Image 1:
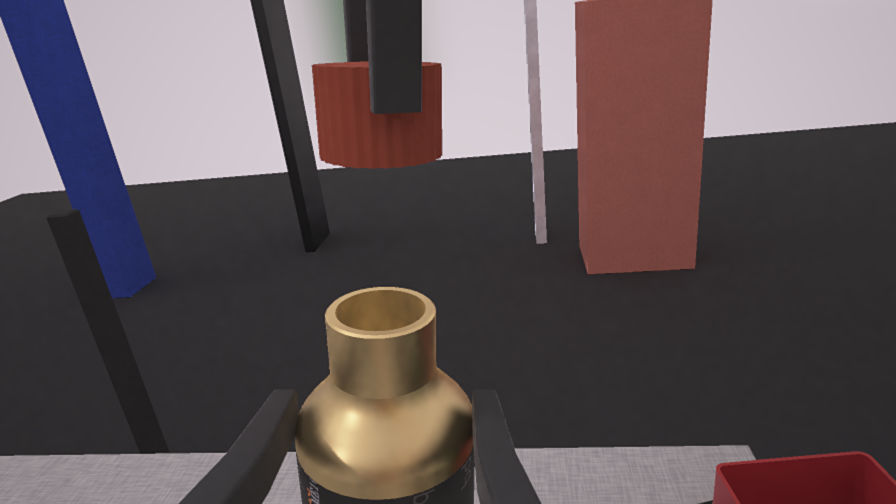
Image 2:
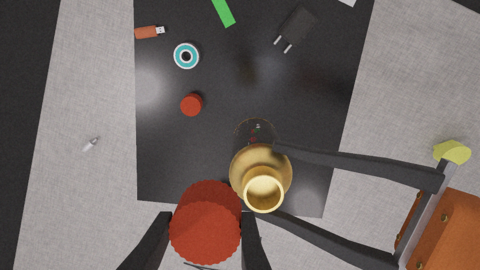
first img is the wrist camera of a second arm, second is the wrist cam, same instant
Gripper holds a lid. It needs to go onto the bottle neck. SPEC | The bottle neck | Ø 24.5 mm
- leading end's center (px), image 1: [381, 155]
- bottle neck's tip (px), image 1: [380, 309]
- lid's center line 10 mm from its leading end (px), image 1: [379, 114]
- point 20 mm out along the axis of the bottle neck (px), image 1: [376, 223]
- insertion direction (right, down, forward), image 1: [0.00, 0.93, 0.36]
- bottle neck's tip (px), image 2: [263, 194]
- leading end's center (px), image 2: [210, 208]
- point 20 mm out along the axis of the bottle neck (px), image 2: [266, 211]
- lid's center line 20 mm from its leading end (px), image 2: [205, 231]
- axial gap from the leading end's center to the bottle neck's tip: 28.6 mm
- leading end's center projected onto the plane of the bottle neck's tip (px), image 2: [215, 184]
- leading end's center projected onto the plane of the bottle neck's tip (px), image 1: [386, 260]
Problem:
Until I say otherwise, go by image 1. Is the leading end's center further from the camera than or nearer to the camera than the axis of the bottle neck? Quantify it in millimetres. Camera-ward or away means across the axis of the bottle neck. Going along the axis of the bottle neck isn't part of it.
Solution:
further, 28.6 mm
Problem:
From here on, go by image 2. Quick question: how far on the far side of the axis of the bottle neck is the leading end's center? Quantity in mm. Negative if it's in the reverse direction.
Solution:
-6.0
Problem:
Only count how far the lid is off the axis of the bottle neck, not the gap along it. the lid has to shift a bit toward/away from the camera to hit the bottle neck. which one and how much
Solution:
away, 6.0 mm
